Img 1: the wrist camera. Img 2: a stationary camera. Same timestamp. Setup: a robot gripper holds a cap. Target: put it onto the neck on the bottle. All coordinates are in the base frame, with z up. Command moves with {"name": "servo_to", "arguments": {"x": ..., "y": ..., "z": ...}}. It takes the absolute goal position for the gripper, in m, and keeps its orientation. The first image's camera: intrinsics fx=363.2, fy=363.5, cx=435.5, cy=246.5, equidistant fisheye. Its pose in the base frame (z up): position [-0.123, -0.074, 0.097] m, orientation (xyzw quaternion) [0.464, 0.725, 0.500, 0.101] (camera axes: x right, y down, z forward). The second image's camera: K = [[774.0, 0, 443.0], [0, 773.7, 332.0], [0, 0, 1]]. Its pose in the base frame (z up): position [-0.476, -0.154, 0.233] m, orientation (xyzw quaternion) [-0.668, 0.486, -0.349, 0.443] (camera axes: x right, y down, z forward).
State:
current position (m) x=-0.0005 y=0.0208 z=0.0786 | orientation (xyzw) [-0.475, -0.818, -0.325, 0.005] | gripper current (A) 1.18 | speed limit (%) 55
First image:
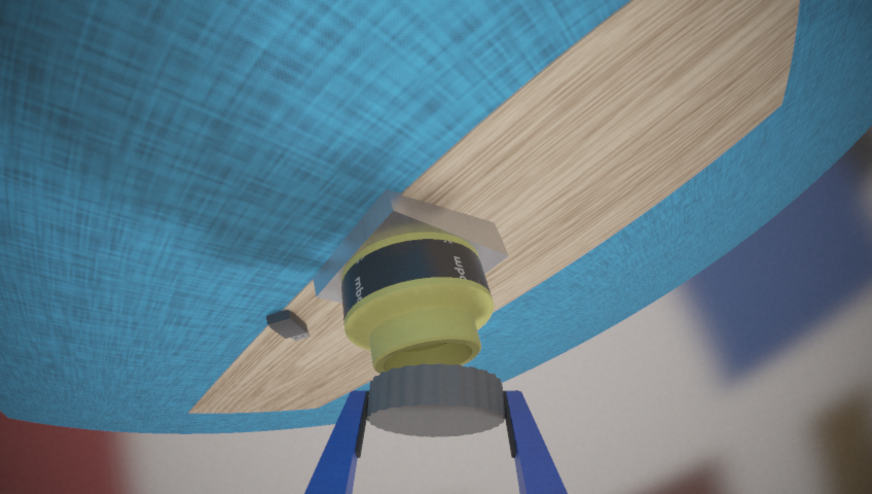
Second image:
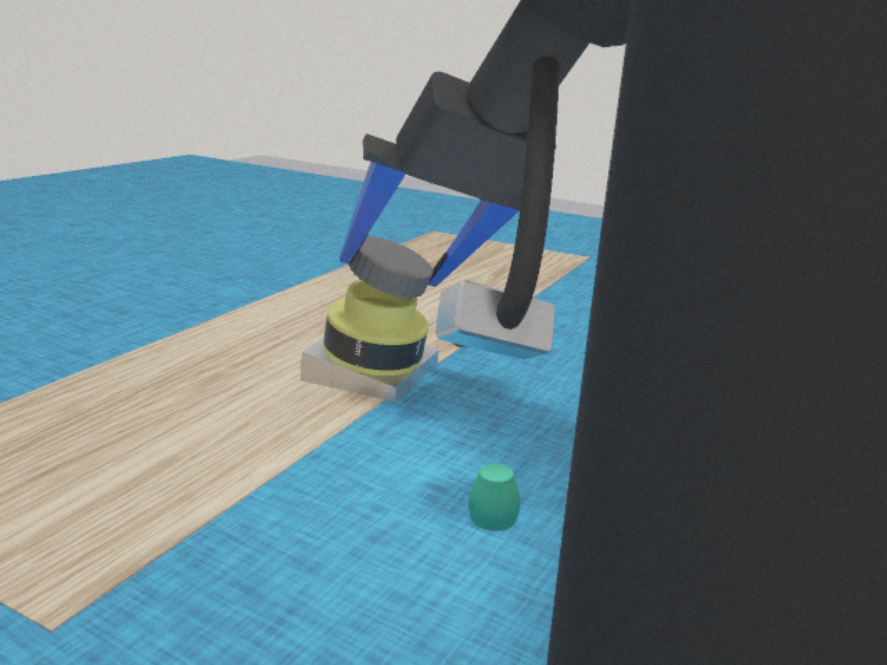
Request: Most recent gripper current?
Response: 1.18 A
